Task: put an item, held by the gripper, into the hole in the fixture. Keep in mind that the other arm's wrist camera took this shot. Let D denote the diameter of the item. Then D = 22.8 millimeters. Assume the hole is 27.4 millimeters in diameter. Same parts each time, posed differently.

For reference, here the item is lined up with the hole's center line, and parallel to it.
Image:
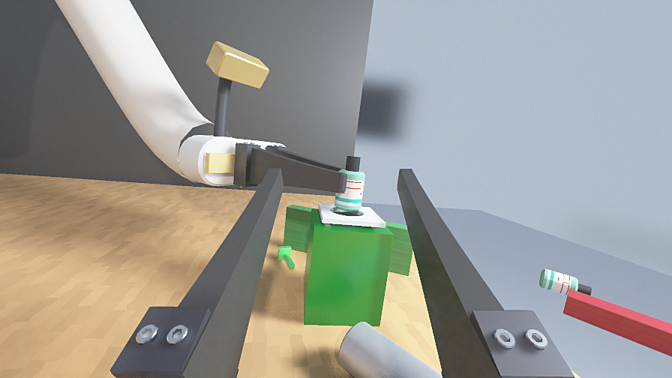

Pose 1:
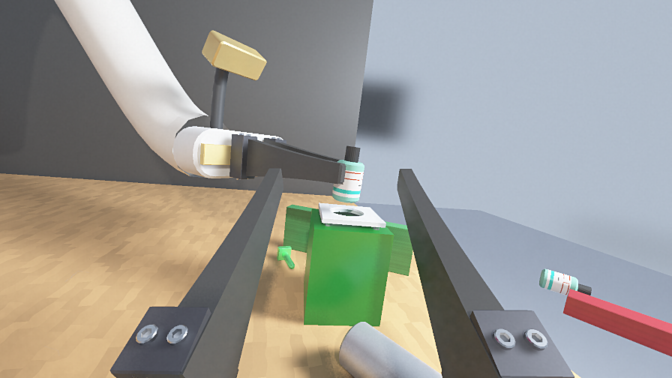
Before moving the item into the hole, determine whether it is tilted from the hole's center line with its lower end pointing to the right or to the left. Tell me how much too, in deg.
2° left
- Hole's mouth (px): (346, 211)

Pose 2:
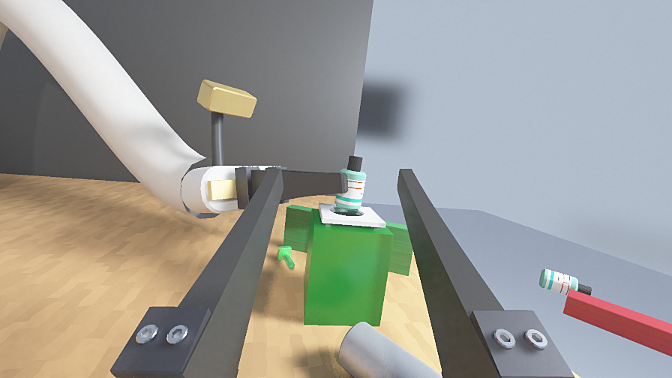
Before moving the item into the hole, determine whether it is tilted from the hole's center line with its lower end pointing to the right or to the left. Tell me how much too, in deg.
3° left
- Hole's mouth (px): (346, 211)

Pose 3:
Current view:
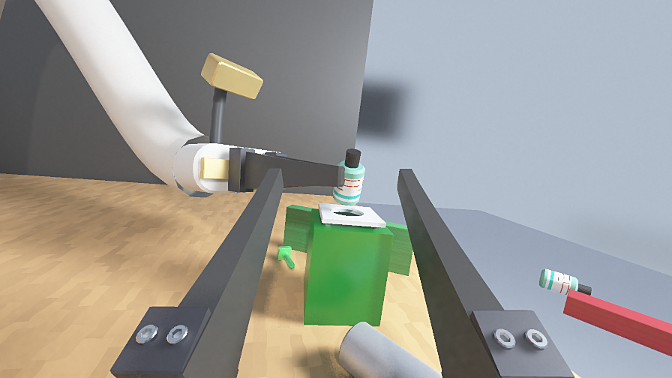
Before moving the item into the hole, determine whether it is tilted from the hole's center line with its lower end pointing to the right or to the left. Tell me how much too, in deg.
2° left
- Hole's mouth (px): (346, 211)

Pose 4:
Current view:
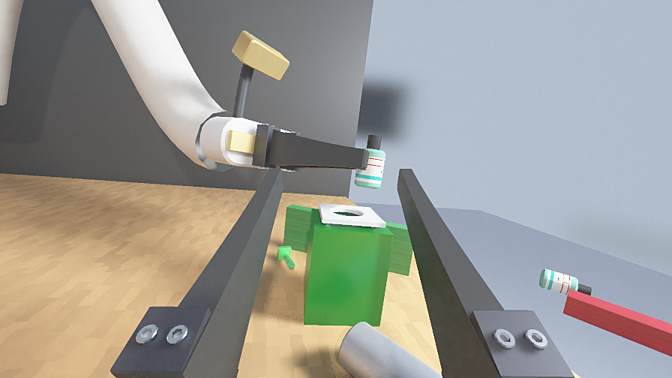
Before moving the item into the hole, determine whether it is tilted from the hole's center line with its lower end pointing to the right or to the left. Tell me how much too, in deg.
2° left
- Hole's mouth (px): (346, 211)

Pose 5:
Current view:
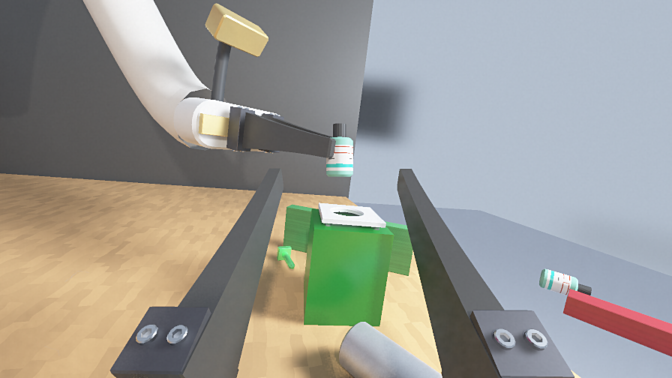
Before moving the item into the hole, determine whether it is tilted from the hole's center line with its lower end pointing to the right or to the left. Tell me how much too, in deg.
7° right
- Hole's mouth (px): (346, 211)

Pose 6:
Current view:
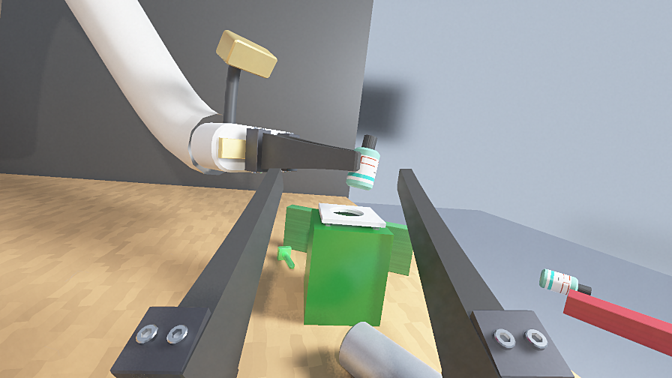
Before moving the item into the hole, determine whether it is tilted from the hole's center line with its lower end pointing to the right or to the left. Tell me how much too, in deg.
6° left
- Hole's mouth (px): (346, 211)
